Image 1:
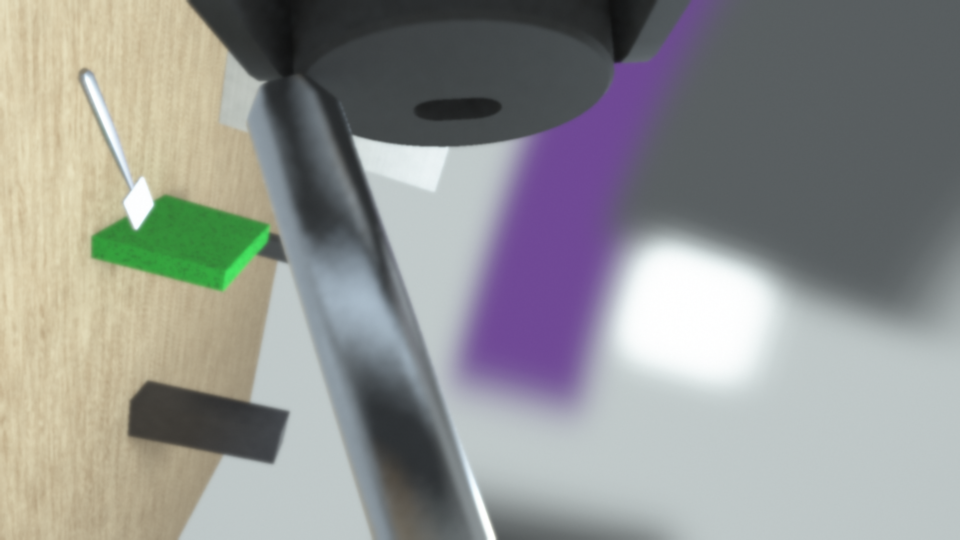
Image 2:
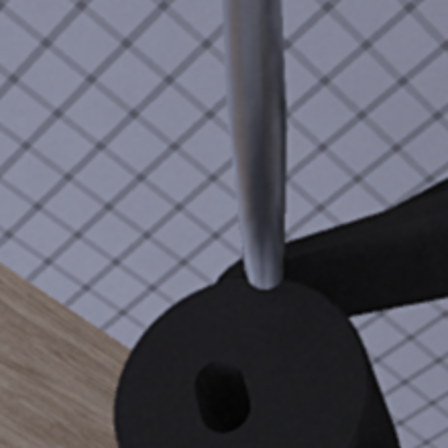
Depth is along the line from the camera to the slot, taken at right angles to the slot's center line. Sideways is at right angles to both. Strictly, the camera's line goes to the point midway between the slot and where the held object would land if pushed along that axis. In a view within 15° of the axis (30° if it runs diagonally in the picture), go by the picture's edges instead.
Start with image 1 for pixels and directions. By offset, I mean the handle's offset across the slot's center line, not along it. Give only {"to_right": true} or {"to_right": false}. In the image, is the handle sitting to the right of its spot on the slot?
{"to_right": false}

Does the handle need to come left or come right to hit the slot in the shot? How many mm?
Right, 22 mm

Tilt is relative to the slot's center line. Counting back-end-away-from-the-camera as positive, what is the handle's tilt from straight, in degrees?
-12 degrees

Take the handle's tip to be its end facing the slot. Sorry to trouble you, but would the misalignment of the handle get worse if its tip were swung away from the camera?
Yes

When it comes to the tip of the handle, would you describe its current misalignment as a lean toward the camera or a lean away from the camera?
Away

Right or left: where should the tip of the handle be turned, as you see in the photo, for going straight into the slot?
right

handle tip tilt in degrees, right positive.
-15

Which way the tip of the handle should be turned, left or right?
It should be turned to the right.

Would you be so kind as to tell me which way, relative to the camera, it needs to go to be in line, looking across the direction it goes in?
Away from the camera

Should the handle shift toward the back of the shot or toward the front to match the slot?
Toward the back

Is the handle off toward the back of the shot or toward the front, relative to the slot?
Toward the front

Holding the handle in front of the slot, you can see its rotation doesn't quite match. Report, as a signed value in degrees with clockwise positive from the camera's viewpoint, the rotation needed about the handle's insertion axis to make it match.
-8 degrees
